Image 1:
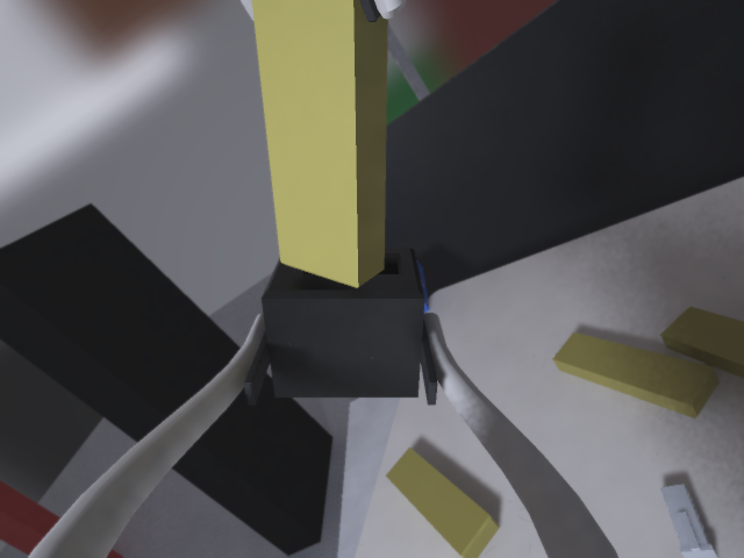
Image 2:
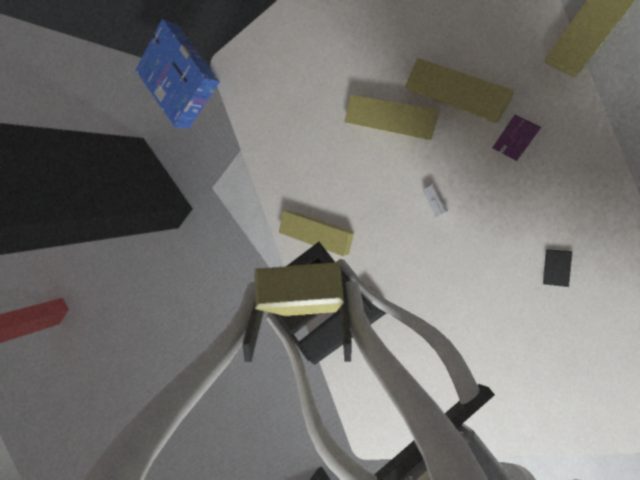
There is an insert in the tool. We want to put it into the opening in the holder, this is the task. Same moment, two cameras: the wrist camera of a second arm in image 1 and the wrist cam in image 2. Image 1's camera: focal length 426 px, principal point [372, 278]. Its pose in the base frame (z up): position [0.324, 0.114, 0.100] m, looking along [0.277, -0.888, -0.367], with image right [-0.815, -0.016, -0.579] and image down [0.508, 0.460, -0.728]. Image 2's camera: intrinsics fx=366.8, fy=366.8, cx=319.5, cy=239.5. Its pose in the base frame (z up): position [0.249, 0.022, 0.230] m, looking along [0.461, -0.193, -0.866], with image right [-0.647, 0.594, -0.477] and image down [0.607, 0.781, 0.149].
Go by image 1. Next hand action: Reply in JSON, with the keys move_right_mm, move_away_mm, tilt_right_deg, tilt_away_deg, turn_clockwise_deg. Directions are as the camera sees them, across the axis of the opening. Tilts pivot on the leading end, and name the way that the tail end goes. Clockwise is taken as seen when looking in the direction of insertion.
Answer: {"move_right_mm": 6.5, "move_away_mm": 10.8, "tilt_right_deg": 0, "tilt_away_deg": 0, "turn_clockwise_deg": -33}
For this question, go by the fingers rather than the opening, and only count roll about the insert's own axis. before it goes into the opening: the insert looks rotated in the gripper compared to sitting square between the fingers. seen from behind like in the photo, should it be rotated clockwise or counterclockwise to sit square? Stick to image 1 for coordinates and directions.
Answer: clockwise
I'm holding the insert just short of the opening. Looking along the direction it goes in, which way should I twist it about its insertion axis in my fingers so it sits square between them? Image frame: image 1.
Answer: Clockwise
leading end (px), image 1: [331, 269]
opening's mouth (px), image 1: [353, 263]
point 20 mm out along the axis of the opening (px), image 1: [352, 200]
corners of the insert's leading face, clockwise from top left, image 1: [287, 265], [310, 253], [378, 273], [357, 288]
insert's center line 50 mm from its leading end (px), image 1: [322, 72]
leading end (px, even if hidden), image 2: [309, 302]
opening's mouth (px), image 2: [305, 280]
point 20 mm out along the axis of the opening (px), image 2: [303, 275]
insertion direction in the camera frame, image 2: [0.01, 0.23, 0.97]
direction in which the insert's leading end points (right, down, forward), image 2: [0.01, 0.23, 0.97]
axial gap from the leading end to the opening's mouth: 3.5 mm
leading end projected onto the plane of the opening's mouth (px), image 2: [309, 302]
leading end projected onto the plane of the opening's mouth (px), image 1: [332, 280]
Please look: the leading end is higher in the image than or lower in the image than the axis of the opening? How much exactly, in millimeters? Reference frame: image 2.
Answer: lower, 12.4 mm
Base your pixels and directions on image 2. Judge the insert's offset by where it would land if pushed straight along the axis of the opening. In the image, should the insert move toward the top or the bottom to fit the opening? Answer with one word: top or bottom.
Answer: top
